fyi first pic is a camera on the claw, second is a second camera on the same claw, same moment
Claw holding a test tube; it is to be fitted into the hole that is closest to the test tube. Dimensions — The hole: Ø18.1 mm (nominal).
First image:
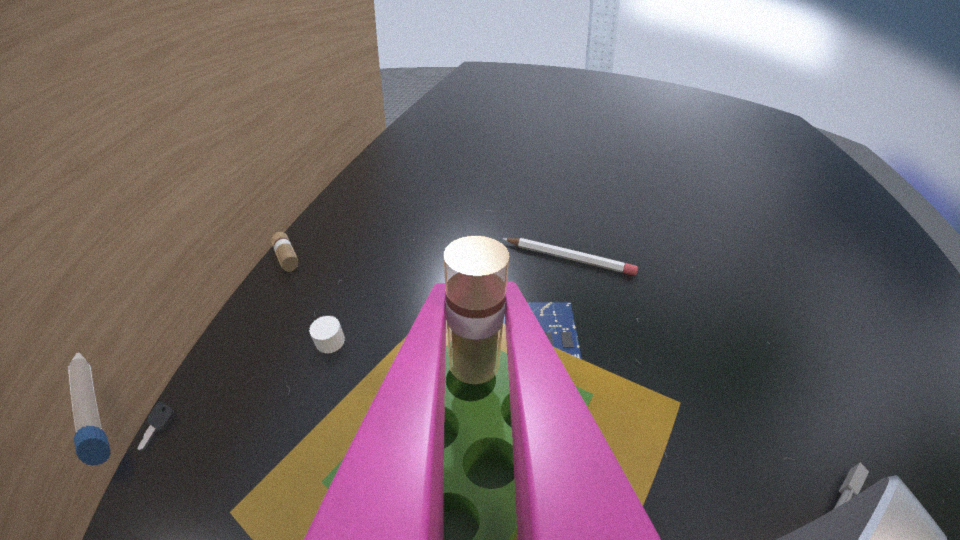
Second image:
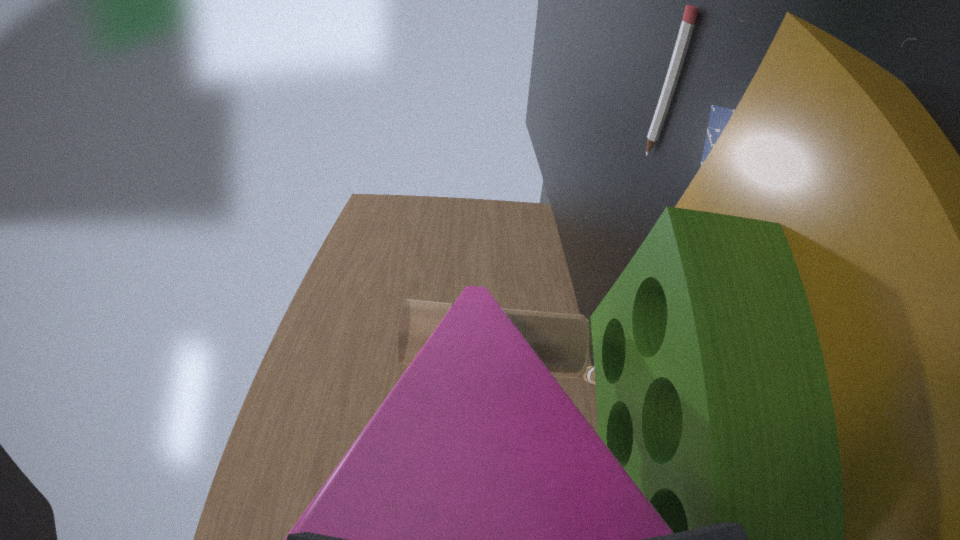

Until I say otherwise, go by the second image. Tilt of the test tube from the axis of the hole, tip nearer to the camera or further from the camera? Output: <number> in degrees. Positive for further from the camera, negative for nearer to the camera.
-0.2

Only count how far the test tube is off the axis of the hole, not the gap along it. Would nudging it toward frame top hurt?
Yes

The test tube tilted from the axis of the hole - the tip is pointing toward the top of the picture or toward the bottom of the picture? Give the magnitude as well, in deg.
Down, 2.2°
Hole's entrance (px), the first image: (470, 379)
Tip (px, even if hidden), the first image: (474, 365)
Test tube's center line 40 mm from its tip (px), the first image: (476, 275)
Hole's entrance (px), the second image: (612, 351)
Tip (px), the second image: (582, 346)
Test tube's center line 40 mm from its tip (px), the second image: (431, 334)
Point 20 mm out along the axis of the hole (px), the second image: (541, 349)
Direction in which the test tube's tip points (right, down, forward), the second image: [1.00, 0.09, 0.02]
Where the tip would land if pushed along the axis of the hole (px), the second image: (614, 347)
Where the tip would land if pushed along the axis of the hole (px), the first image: (474, 379)

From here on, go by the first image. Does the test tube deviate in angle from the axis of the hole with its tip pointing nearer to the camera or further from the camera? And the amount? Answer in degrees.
Nearer, 1.4°

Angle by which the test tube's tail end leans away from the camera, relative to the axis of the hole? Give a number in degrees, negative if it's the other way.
1.4

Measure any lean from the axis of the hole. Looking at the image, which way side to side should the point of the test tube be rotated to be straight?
Right

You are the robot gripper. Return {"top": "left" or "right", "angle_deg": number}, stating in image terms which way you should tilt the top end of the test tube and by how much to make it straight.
{"top": "left", "angle_deg": 1.7}

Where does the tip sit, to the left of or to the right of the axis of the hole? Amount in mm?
Right, 1.3 mm

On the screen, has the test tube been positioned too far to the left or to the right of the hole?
It has been positioned too far to the right.
